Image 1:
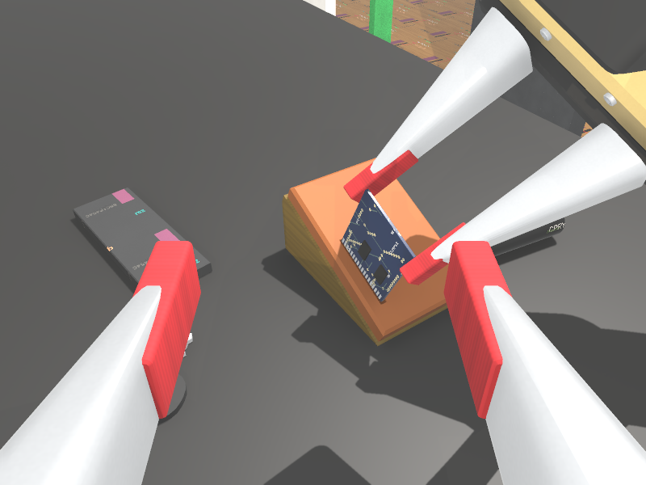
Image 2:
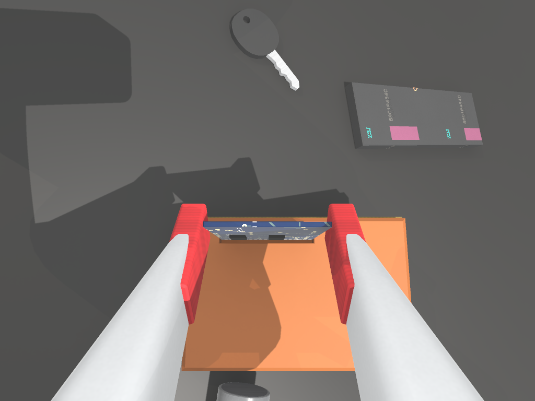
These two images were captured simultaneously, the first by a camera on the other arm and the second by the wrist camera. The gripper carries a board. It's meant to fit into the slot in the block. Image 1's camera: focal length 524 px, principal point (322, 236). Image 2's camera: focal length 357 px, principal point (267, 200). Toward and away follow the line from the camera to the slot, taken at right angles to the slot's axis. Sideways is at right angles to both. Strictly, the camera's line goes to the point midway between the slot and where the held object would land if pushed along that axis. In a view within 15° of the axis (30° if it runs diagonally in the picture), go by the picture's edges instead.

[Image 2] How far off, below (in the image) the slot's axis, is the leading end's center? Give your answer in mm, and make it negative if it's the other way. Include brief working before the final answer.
Leading end at (266, 237), slot at (266, 238)
Gap along the axis ≈ 0.2 mm
Pushed straight in, it lands at (266, 237)
Its miss has a component of 1.2 px toward the top of the picture
Scale that way ≈ 2.44 px/mm
Offset = 1.2 / 2.44 = 0.5 mm
=> -0.5
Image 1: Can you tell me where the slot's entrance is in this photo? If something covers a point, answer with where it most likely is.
(362, 270)
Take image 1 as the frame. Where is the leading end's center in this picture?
(361, 270)
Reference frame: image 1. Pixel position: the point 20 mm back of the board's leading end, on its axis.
(373, 250)
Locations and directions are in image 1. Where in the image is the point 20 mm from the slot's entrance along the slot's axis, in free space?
(374, 250)
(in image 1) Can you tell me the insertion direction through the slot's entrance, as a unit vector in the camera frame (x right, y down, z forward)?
[-0.21, 0.50, 0.84]
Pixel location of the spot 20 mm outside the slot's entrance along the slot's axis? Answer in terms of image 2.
(266, 234)
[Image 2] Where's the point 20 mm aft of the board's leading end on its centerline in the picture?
(267, 232)
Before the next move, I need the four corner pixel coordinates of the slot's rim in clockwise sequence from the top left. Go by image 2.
(219, 235), (313, 235), (313, 242), (219, 242)
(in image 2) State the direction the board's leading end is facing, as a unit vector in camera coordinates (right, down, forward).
[-0.01, 0.19, 0.98]
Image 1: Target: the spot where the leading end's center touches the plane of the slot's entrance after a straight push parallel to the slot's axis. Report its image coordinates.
(361, 270)
